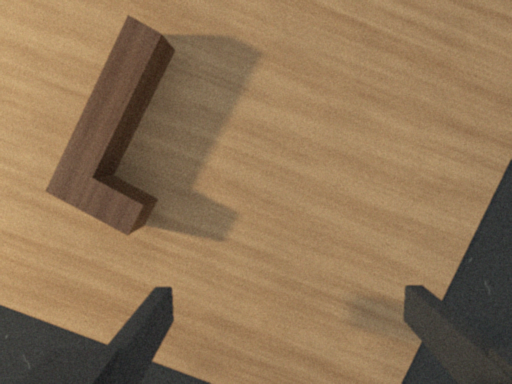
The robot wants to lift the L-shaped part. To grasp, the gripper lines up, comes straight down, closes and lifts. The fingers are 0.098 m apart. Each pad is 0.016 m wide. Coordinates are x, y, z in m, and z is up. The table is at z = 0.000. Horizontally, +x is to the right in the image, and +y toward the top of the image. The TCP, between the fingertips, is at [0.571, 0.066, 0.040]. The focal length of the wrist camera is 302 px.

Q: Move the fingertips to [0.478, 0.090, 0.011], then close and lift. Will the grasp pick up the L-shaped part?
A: No

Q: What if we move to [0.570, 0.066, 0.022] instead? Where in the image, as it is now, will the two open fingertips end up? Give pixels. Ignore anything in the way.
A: [184, 285] and [384, 284]

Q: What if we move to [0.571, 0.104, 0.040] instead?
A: [171, 215] and [408, 212]

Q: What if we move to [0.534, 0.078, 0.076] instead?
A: [22, 321] and [338, 320]
